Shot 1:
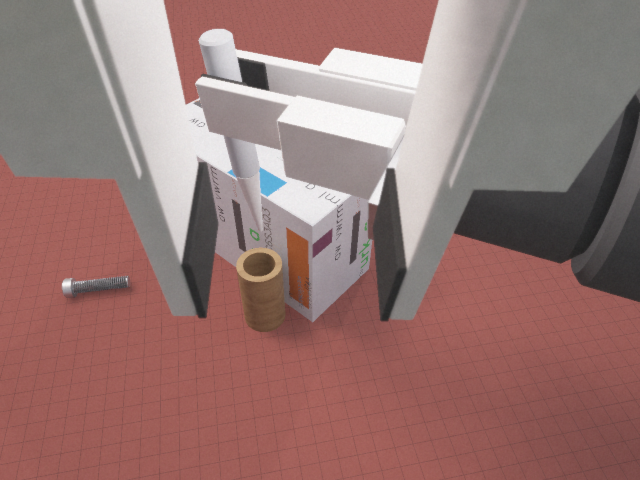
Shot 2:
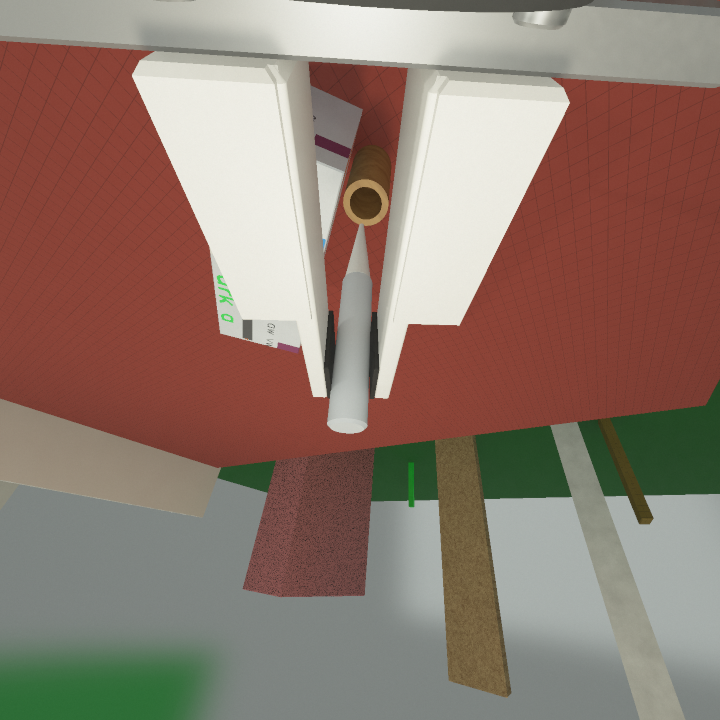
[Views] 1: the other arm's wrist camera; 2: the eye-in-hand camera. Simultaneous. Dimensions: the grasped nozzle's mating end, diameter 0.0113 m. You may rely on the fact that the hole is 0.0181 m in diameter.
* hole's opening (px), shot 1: (259, 264)
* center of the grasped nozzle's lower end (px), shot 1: (260, 230)
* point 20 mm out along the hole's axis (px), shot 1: (256, 239)
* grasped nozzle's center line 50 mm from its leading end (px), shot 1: (242, 151)
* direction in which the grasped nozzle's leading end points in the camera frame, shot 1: [0.08, 0.67, 0.74]
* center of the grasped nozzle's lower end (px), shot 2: (361, 225)
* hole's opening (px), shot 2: (365, 204)
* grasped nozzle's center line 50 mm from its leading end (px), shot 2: (356, 301)
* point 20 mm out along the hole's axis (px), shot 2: (362, 223)
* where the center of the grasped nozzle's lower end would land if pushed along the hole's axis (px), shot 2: (366, 197)
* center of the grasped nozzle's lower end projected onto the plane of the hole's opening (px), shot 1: (264, 266)

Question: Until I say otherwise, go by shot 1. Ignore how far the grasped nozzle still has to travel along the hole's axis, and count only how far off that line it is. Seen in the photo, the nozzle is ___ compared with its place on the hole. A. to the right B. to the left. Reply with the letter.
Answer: A

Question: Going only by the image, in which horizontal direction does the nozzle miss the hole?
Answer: Rightward

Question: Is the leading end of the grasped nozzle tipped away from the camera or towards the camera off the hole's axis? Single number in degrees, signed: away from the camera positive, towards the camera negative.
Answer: 0

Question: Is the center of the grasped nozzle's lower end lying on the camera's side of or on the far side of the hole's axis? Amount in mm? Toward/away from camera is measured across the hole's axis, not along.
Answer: camera's side, 2.1 mm

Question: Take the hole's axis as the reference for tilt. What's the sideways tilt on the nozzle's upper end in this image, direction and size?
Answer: Left, 5°
